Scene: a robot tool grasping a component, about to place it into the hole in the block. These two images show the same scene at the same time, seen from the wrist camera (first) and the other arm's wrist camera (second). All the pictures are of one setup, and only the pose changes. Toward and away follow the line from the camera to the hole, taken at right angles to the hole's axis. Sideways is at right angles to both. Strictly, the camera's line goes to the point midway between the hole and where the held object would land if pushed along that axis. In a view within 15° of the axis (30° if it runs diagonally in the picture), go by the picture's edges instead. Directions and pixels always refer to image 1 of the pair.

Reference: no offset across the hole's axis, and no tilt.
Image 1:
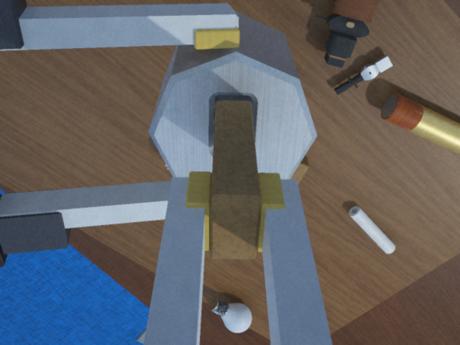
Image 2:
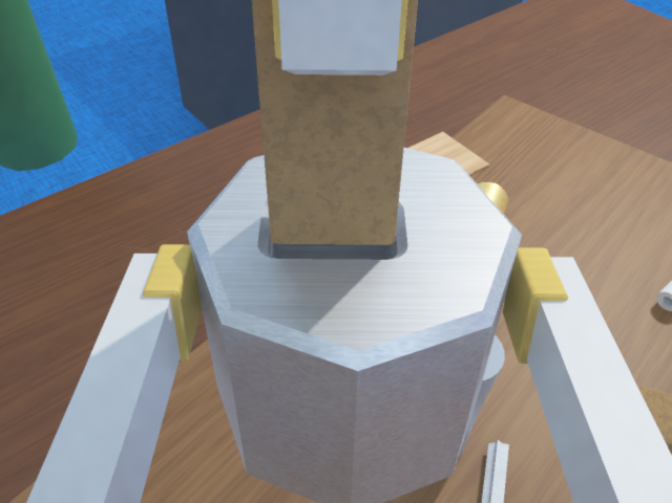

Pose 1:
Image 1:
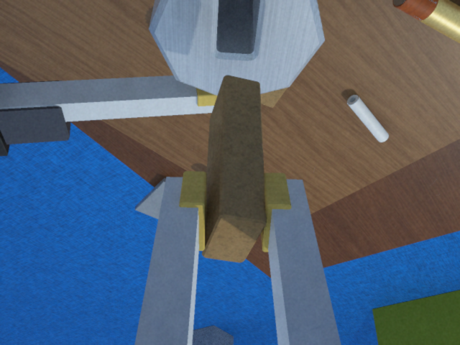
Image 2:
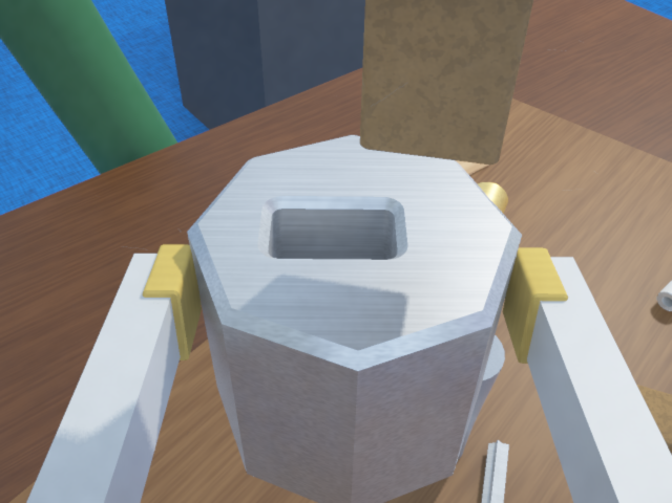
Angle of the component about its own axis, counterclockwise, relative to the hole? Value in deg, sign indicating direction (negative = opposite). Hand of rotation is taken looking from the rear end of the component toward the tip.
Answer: -11
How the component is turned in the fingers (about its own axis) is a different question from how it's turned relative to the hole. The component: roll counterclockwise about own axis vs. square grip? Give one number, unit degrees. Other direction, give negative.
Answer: -14
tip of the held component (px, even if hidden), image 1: (233, 101)

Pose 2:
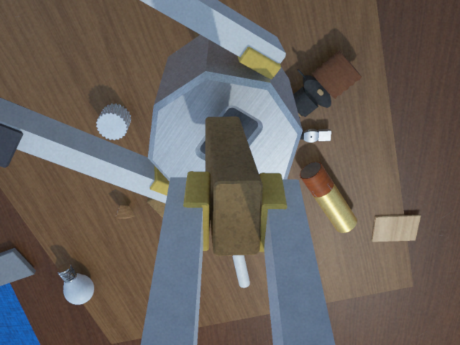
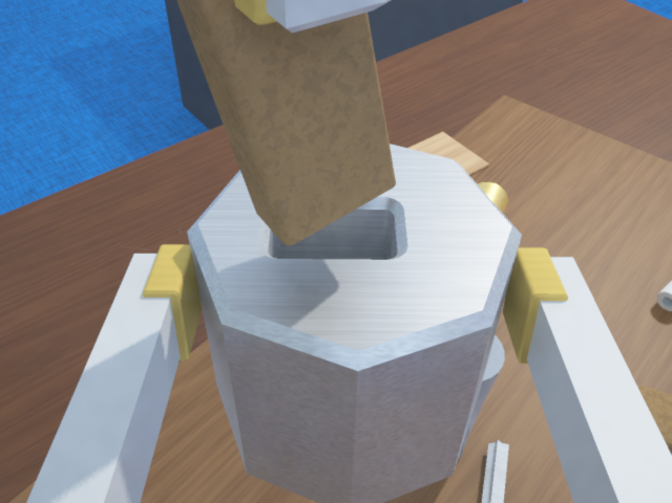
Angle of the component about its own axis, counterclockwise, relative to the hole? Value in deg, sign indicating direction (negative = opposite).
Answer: +32
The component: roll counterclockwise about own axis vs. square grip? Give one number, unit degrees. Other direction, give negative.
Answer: 0
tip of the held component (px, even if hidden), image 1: (222, 145)

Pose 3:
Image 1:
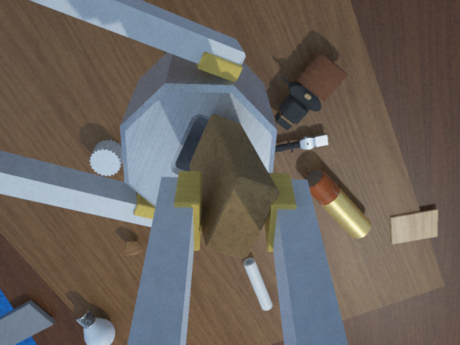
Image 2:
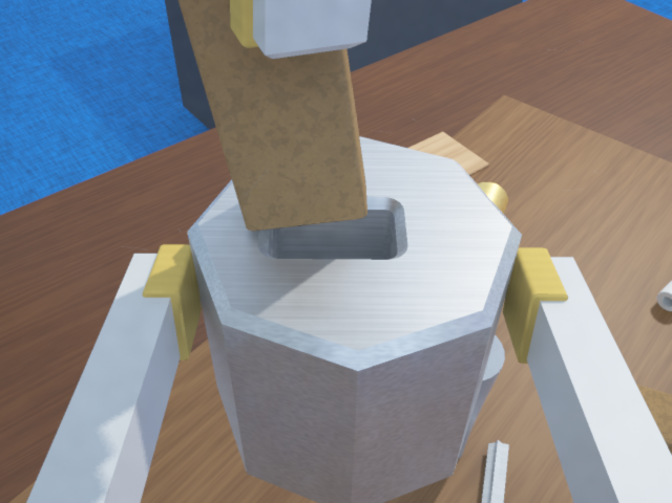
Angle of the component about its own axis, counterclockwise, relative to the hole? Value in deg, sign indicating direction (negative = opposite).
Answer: 0
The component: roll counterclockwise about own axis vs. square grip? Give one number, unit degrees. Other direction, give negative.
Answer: -22
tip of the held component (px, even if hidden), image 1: (215, 145)

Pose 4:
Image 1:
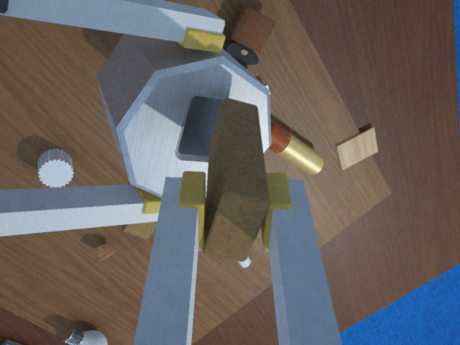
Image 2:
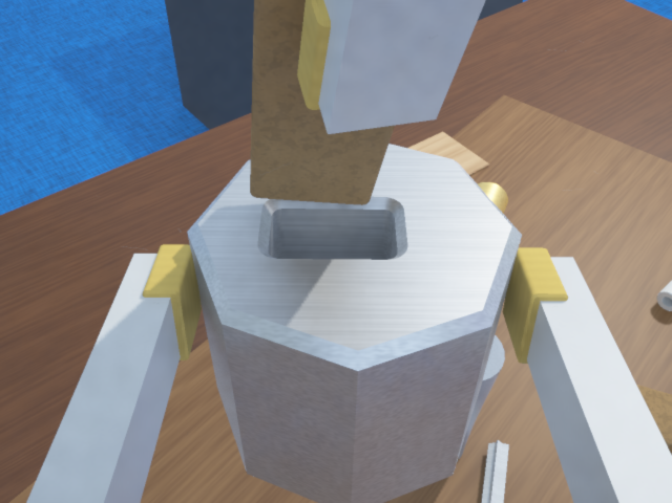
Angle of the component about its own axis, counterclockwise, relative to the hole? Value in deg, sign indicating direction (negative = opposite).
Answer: +1
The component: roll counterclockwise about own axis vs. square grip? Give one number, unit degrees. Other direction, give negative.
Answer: -15
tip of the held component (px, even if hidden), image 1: (232, 127)

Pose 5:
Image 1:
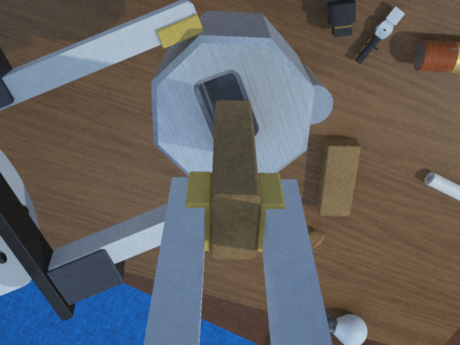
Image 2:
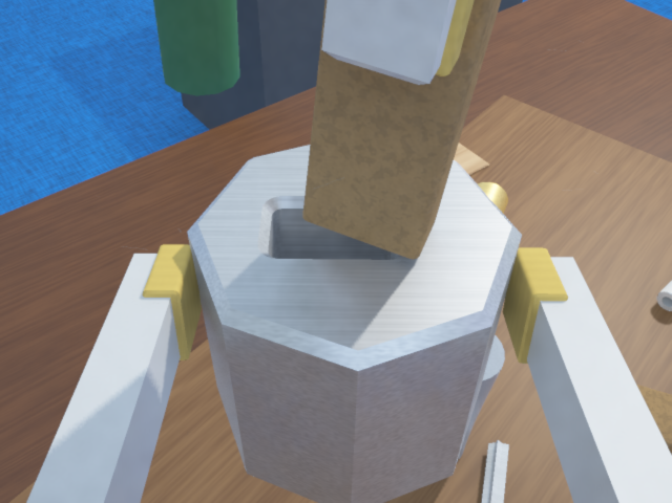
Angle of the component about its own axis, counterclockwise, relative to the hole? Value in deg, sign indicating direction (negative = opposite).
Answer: -22
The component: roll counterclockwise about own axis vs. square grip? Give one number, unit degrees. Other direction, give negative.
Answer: 0
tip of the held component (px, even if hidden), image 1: (232, 127)
